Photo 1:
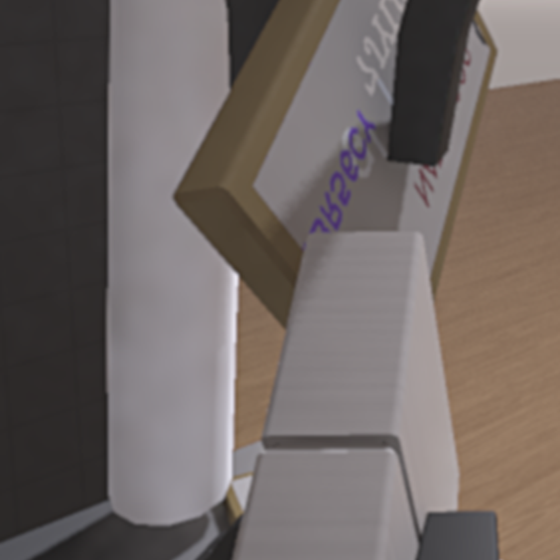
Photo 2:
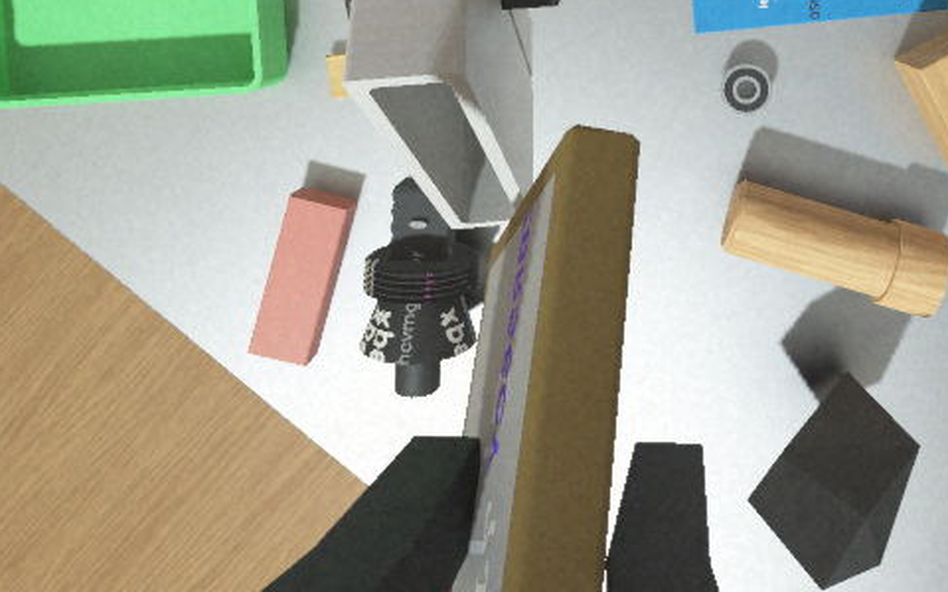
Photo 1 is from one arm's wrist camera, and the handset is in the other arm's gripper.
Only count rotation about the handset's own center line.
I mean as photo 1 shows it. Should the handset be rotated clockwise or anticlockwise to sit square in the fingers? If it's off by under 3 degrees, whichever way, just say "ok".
Clockwise

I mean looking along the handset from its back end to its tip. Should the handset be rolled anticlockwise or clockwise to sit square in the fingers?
Anticlockwise

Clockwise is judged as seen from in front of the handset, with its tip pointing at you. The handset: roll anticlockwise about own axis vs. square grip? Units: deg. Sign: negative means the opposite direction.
21.9
